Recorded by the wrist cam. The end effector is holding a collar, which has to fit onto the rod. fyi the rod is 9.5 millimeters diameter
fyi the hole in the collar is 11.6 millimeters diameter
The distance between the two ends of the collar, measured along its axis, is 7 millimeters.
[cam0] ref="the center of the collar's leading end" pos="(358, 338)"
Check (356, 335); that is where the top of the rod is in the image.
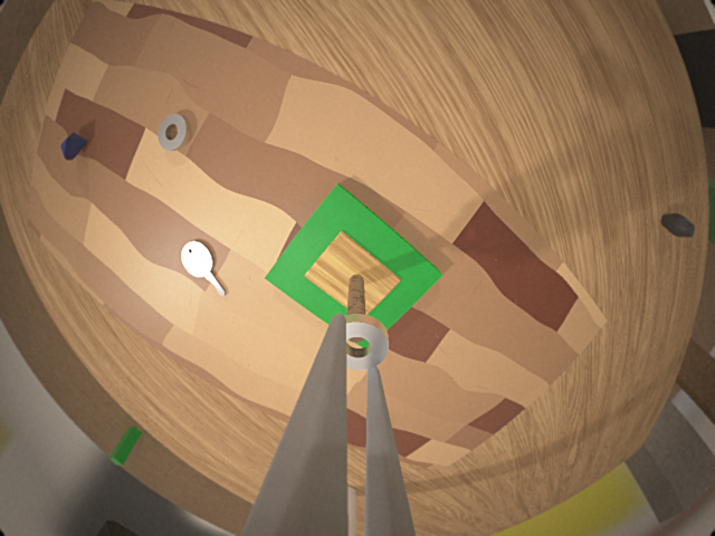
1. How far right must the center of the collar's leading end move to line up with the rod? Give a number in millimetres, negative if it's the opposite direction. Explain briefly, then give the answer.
Leading end at (358, 338), rod at (356, 335)
Gap along the axis ≈ 1.0 mm
Pushed straight on, it lands at (358, 337)
Its miss has a component of 2.3 px right
Scale that way ≈ 2.26 px/mm
Offset = 2.3 / 2.26 = 1.0 mm
So: -1.0

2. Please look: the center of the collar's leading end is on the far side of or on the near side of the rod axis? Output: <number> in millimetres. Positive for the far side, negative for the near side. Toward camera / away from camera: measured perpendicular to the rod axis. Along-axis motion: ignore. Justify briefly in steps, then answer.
Leading end at (358, 338), rod at (356, 335)
Gap along the axis ≈ 1.0 mm
Pushed straight on, it lands at (358, 337)
Its miss has a component of 1.9 px to the far side
Scale that way ≈ 1.82 px/mm
Offset = 1.9 / 1.82 = 1.0 mm
So: +1.0

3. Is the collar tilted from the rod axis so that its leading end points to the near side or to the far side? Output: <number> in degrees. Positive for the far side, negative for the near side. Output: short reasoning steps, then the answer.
Leading end at (358, 338)
10 mm back along its center line: (357, 352)
If it were straight, that would be at (358, 352)
The difference has a component of 0.6 px to the far side
At about 1.87 px/mm, that's 0.6 / 1.87 = 0.3 mm
Its back end leans asin(0.3 / 10) = 2° that way, so its leading end points to the near side
So: -2
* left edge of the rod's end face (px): (347, 335)
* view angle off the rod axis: 35°
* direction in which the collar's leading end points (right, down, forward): [0.06, -0.39, 0.92]
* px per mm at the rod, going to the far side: 1.8
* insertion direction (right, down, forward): [0.00, -0.36, 0.93]
